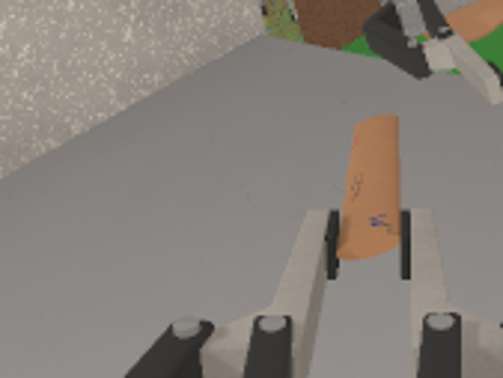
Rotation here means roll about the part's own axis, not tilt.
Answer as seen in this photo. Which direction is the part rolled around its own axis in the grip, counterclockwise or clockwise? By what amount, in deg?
counterclockwise, 16°
